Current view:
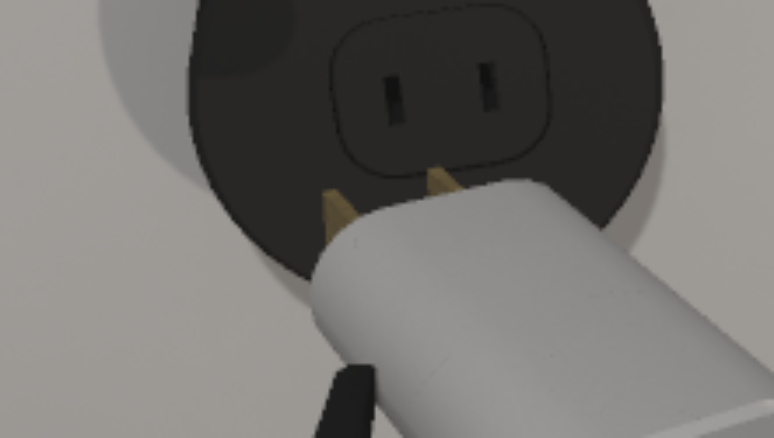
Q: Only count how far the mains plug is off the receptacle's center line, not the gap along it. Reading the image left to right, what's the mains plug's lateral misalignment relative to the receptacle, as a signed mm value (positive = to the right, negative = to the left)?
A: -9.2 mm
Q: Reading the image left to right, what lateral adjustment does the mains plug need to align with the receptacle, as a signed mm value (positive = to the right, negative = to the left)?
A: +9.2 mm
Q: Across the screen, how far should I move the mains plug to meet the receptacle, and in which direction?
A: 9.2 mm to the right
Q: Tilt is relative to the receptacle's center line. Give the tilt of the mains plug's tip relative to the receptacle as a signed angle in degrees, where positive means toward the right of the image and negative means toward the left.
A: -20°
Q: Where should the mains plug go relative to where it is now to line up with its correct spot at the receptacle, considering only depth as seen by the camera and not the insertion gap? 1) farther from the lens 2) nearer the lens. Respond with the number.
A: 1
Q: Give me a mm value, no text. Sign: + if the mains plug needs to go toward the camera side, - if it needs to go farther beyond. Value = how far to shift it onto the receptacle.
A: -2.1
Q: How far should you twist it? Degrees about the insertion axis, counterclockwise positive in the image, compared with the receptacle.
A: +6
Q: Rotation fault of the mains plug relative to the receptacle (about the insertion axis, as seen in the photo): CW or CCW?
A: CW
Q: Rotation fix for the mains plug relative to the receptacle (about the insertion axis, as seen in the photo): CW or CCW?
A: CCW
